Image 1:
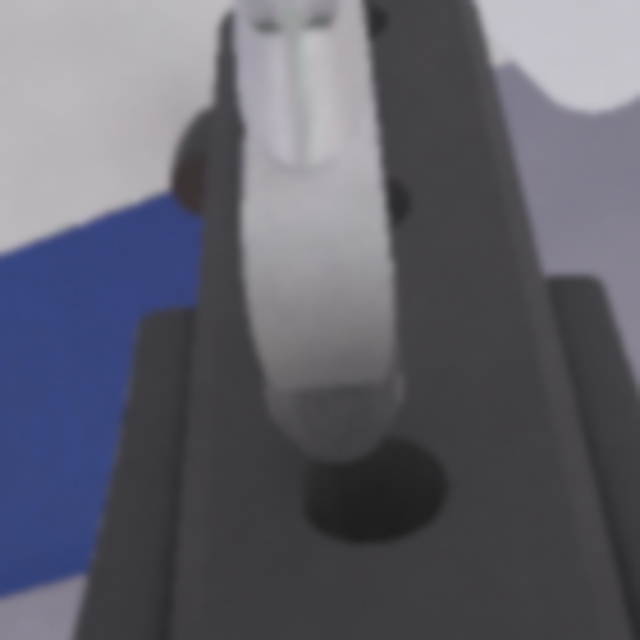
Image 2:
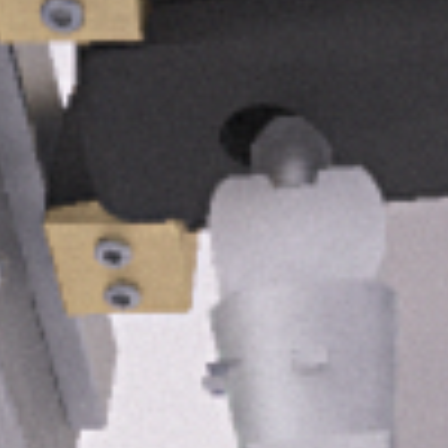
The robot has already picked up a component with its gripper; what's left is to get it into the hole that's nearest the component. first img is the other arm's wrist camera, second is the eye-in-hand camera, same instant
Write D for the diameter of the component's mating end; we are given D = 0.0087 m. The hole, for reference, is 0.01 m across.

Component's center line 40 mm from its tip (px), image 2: (314, 403)
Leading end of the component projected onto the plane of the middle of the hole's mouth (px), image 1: (341, 457)

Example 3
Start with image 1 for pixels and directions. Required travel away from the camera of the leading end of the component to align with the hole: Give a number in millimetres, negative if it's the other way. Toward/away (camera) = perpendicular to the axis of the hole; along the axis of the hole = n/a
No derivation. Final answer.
-3

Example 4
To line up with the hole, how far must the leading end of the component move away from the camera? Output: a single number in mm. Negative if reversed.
-3
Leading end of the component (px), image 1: (339, 431)
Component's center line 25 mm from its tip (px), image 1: (307, 104)
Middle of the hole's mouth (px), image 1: (372, 488)
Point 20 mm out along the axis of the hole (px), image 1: (351, 232)
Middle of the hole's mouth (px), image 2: (262, 136)
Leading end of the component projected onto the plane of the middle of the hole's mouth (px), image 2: (287, 121)
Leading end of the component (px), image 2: (288, 134)

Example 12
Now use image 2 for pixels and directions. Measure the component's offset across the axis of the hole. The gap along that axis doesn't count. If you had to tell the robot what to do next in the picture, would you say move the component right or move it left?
I'd say move it left.

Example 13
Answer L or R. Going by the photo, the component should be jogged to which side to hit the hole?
L
